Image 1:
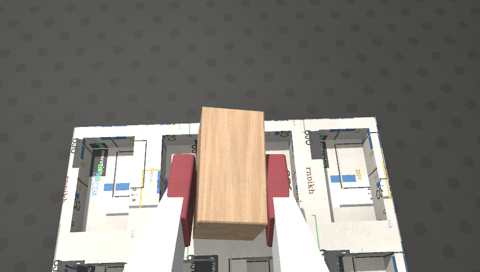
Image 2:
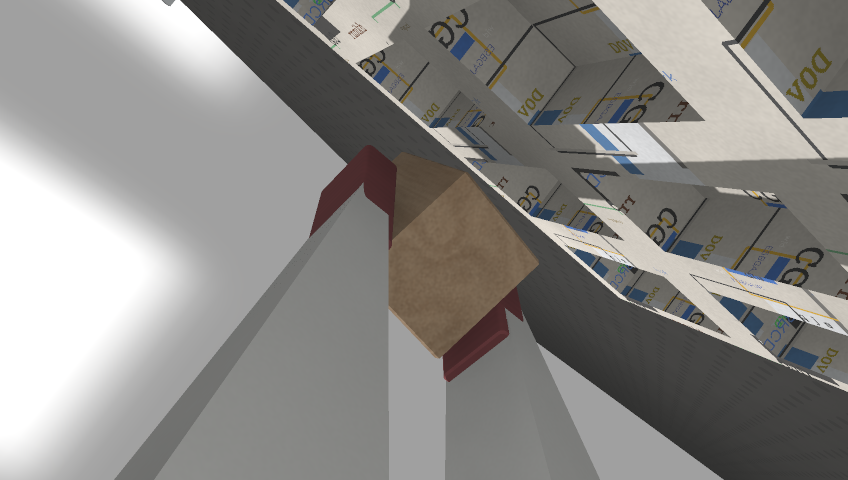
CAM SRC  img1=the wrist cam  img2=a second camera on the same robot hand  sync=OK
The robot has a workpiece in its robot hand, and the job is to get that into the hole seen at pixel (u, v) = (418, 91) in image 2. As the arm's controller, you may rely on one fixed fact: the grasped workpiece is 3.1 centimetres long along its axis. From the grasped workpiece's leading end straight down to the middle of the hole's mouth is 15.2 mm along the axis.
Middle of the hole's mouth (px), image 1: x=269, y=175
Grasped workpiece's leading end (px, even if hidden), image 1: x=223, y=186
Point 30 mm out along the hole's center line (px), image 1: x=274, y=154
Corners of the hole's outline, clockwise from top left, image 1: x=240, y=132, x=291, y=130, x=301, y=223, x=244, y=225
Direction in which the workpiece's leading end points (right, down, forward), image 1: [-0.16, 0.45, 0.88]
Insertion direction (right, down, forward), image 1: [0.00, 0.41, 0.91]
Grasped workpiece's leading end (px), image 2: x=464, y=200
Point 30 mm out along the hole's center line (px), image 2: x=345, y=184
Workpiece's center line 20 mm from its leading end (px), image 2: x=405, y=254
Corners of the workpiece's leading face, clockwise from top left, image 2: x=405, y=152, x=467, y=172, x=538, y=260, x=462, y=219
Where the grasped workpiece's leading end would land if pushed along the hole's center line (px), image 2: x=501, y=152
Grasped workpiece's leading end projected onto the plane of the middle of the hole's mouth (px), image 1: x=224, y=195

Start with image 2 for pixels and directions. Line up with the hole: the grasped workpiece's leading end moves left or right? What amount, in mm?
Left, 26 mm

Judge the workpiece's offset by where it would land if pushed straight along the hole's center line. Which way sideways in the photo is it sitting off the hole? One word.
right

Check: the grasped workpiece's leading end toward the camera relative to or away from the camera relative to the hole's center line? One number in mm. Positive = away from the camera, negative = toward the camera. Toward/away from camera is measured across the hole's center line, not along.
-3

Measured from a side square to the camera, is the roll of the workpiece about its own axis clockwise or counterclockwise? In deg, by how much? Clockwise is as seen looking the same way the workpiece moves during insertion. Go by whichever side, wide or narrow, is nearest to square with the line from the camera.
Clockwise, 20 degrees

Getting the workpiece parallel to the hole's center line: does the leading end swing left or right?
Left

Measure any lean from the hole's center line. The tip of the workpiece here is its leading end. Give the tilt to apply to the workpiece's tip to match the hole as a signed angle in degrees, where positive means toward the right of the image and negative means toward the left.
-10°

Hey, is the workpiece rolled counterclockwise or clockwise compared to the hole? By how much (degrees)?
Clockwise, 2 degrees
